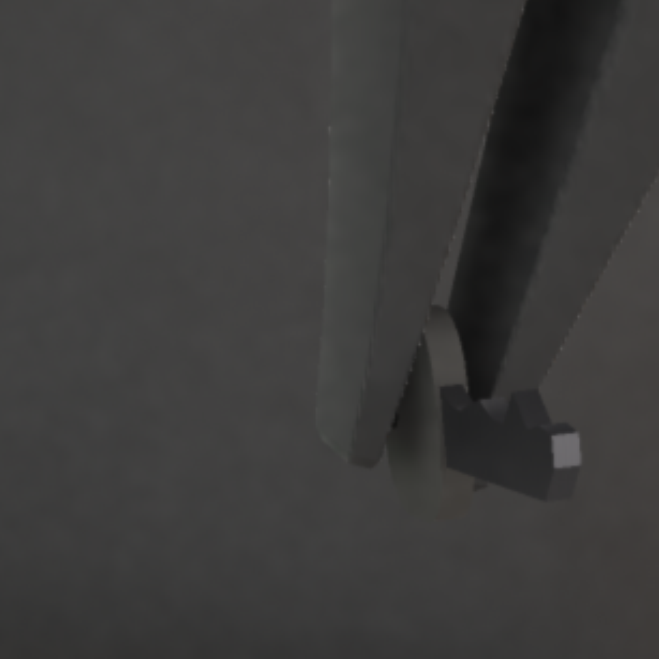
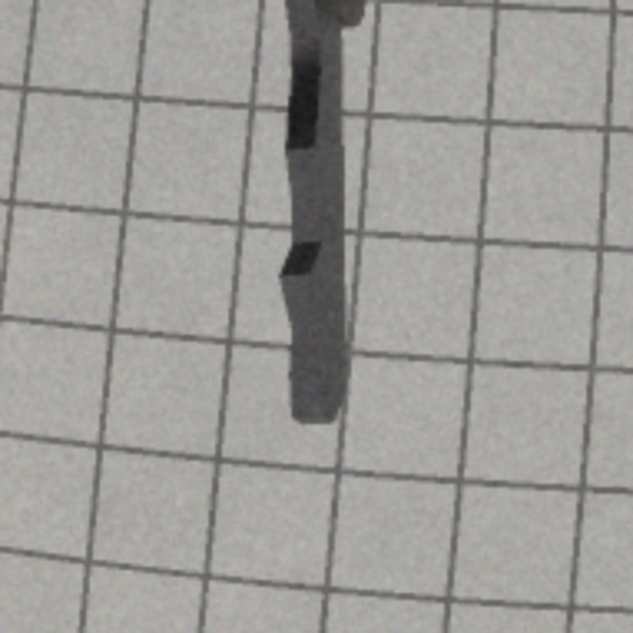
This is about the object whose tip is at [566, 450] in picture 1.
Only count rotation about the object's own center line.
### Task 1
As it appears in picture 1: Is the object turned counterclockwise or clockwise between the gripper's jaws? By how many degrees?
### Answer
counterclockwise, 20 deg
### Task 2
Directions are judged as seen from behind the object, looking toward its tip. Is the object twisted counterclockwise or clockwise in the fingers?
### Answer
clockwise
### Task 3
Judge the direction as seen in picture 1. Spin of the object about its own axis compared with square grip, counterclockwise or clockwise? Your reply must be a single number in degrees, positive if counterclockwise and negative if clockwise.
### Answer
20
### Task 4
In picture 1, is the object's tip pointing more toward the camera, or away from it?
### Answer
toward
